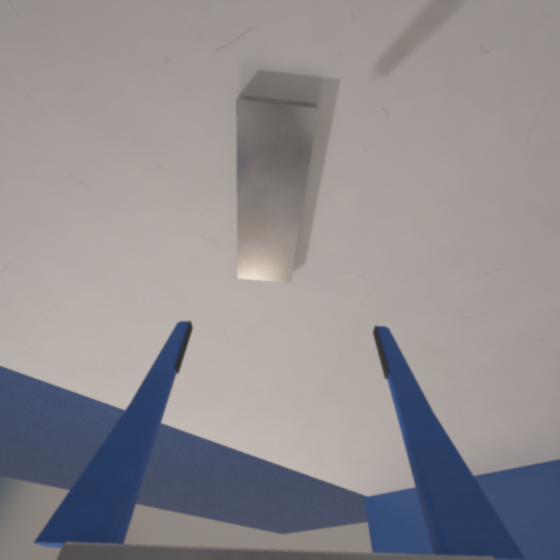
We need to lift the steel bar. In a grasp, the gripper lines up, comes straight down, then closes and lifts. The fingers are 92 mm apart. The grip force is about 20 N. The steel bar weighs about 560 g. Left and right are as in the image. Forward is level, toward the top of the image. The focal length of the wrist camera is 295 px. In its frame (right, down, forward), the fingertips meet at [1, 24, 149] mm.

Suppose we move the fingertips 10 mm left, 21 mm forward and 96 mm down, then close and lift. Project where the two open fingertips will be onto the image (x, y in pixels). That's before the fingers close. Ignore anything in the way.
[205, 198] and [336, 201]

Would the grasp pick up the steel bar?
Yes.
